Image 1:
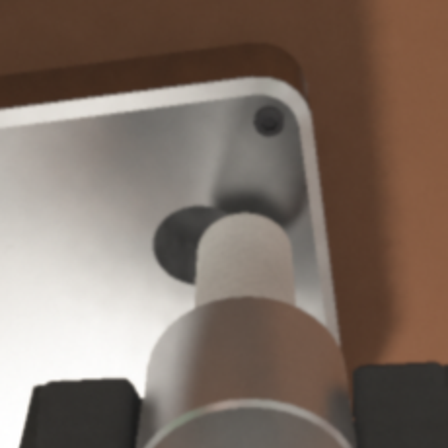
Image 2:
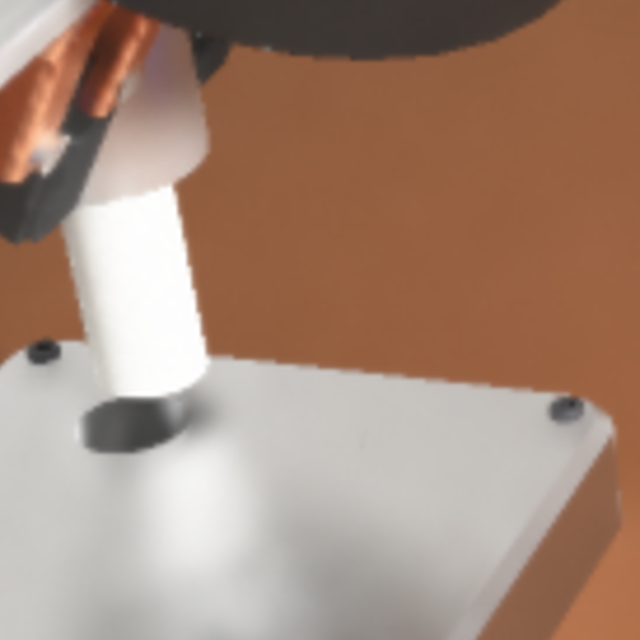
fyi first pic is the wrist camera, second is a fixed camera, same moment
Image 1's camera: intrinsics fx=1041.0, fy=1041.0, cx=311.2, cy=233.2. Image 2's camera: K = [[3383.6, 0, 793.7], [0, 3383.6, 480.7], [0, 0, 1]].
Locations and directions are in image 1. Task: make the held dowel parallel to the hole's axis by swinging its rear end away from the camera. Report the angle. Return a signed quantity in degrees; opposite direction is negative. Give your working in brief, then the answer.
If it were straight, the held dowel would be seen about 32° from end-on
It's seen about 31° from end-on
Its rear end leans 32 - 31 = 1° closer to the camera, so its leading end points farther from the camera
Answer: 1
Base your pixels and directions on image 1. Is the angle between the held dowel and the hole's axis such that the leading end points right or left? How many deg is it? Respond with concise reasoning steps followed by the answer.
Leading end at (244, 254)
30 mm back along its center line: (246, 394)
If it were straight, that would be at (246, 397)
The difference has a component of 0.2 px right
At about 8.97 px/mm, that's 0.2 / 8.97 = 0.0 mm
Its rear end leans asin(0.0 / 30) = 0° that way
Answer: 0°
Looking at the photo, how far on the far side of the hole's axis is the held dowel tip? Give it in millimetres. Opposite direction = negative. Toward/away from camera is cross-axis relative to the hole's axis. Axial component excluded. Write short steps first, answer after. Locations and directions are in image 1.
Image 1: leading end at (244, 254), hole at (200, 246)
Image 2: leading end at (151, 369), hole at (131, 423)
Let g be the gap along the axis, d the offset away from image 1's camera, and s the offset to the right in image 1
s ≈ 6.2 mm
In image 1 it looks 0.7 mm out along the axis: 0.53 g + 0.85 d - 0.03 s = 0.7
In image 2 it looks 5.7 mm out along the axis: 0.87 g - 0.34 d + 0.36 s = 5.7
Solving: g = 3.5 mm, d = -1.2 mm
Answer: -1.2
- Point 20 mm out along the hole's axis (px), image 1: (194, 332)
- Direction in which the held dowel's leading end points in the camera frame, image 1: [-0.06, -0.50, 0.86]
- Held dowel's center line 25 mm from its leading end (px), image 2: (111, 176)
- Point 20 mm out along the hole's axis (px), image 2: (101, 270)
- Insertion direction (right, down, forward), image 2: [0.07, 0.84, 0.54]
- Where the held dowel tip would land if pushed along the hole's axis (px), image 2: (156, 395)
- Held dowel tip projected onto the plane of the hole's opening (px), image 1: (244, 240)
